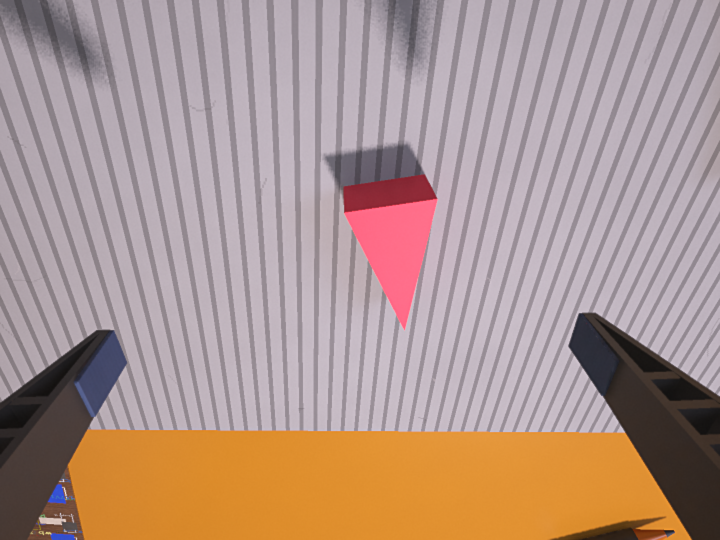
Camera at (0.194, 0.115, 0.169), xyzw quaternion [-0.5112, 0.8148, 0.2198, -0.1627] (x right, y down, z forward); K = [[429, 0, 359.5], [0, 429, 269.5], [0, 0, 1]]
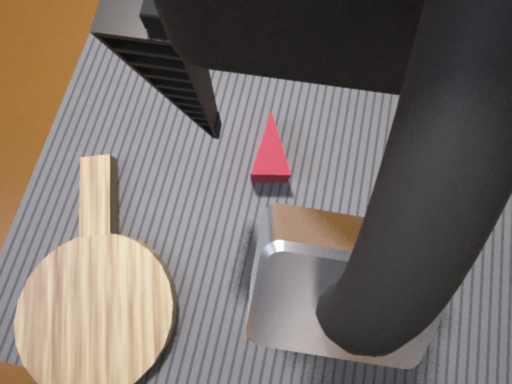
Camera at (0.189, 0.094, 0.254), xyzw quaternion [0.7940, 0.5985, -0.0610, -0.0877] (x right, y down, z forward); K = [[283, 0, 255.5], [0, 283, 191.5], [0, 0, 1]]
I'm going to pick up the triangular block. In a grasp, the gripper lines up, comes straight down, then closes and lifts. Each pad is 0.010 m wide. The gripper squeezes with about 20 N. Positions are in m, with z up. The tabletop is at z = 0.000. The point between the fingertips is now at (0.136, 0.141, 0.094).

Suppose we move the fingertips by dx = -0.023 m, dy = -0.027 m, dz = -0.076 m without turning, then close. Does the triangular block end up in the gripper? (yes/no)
yes
